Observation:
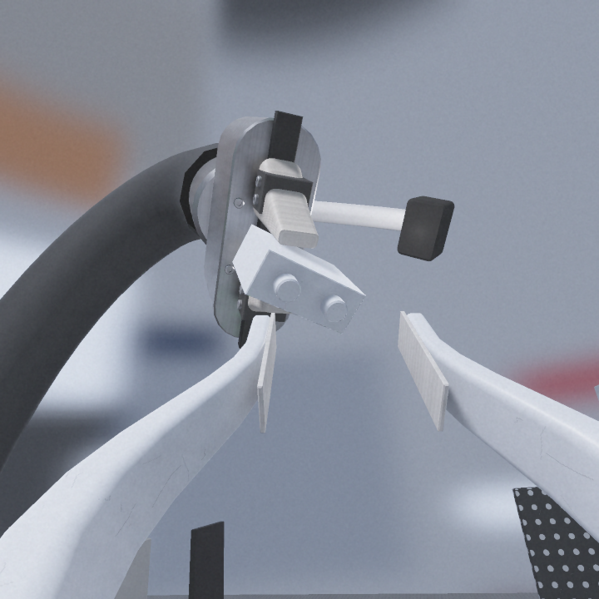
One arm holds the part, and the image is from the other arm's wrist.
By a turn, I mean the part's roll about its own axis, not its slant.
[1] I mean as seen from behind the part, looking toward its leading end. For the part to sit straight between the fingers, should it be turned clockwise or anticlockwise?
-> clockwise
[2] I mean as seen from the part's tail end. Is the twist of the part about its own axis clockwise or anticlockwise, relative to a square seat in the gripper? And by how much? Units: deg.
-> 19° anticlockwise
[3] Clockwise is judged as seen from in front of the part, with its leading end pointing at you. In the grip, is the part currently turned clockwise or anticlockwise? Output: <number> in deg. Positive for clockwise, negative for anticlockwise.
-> 19
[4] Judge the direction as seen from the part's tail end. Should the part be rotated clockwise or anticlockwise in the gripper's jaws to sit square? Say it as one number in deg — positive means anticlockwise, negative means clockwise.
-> -19
